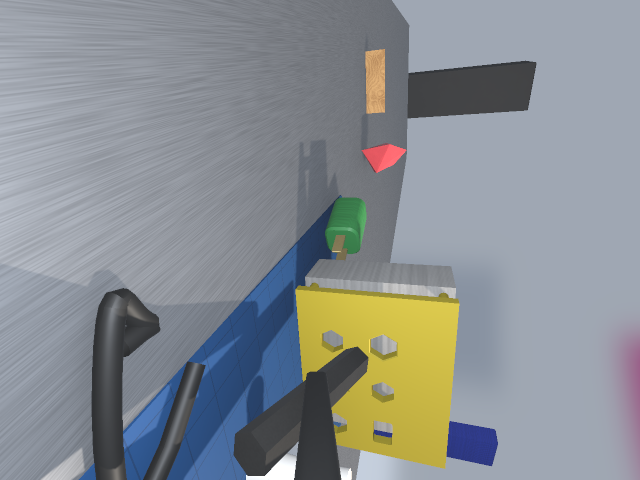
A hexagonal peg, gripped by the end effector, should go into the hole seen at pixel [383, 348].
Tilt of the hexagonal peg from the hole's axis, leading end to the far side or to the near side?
far side
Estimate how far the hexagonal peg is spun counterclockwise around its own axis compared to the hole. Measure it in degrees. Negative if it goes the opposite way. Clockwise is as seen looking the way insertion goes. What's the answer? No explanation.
-4
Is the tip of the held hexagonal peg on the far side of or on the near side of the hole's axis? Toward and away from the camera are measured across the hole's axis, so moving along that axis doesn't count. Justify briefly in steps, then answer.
Leading end at [356, 360], hole at [383, 348]
Gap along the axis ≈ 12.1 mm
Pushed straight in, it lands at [360, 345]
Its miss has a component of 4.2 px to the far side
Scale that way ≈ 1.6 px/mm
Offset = 4.2 / 1.6 = 2.6 mm
=> far side
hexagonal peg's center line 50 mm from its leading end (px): [297, 412]
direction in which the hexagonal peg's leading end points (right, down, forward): [0.52, -0.06, 0.85]
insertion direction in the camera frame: [0.28, -0.30, 0.91]
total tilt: 20 degrees
